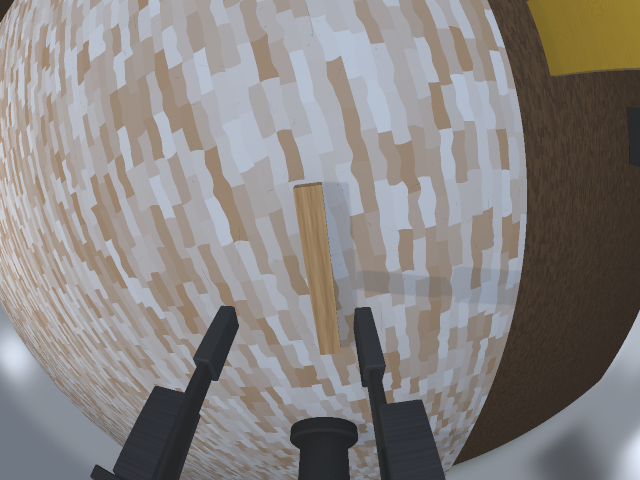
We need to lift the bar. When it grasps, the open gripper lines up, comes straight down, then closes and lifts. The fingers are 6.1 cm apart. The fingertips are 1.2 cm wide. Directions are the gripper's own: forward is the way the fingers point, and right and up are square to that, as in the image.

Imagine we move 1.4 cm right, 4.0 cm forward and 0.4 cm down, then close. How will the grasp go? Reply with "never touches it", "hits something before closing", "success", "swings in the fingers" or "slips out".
never touches it

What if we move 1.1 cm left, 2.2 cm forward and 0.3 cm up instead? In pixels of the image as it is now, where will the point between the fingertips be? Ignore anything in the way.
(279, 290)

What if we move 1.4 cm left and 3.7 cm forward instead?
(277, 281)
